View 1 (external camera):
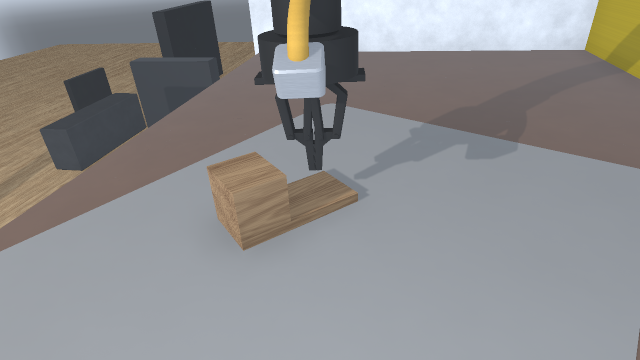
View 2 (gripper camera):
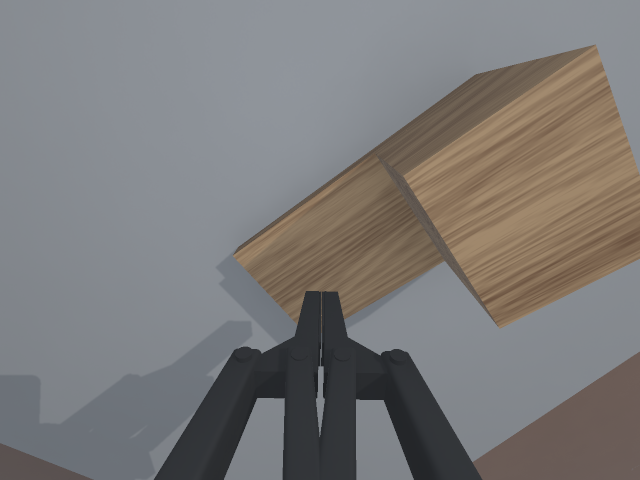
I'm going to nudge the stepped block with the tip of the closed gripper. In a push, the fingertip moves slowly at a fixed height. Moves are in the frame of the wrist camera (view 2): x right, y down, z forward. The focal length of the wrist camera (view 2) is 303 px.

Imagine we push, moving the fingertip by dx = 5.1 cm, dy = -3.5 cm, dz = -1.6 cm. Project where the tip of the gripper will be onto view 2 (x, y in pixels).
(471, 207)

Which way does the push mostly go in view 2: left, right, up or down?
right

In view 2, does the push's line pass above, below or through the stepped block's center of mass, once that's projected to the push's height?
Through it

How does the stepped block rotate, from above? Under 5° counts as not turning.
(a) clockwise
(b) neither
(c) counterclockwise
b

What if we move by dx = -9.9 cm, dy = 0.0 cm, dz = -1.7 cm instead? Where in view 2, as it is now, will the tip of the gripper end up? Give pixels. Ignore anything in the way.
(25, 312)

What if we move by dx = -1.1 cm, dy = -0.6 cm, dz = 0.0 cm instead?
(294, 287)
